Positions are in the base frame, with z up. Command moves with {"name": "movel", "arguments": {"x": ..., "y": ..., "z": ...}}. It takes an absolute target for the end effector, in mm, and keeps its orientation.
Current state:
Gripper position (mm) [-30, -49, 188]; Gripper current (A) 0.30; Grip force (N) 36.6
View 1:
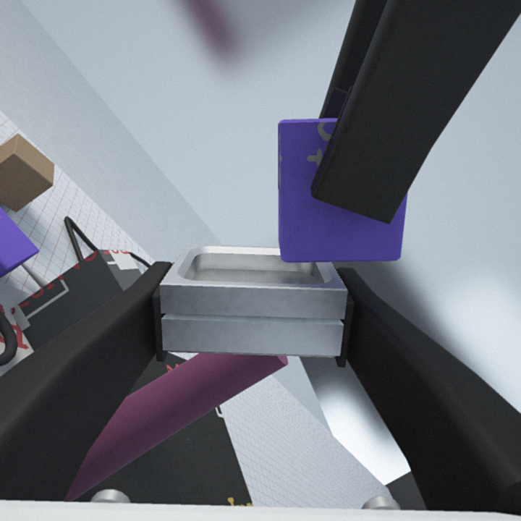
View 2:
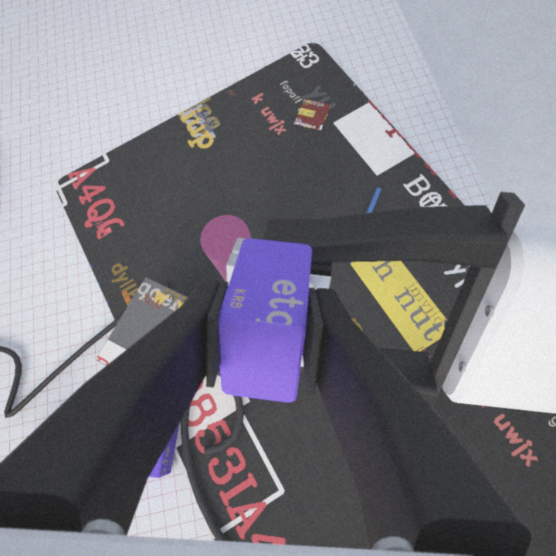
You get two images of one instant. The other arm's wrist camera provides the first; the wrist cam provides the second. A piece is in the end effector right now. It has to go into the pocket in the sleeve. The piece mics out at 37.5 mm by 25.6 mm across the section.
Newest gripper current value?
0.30 A
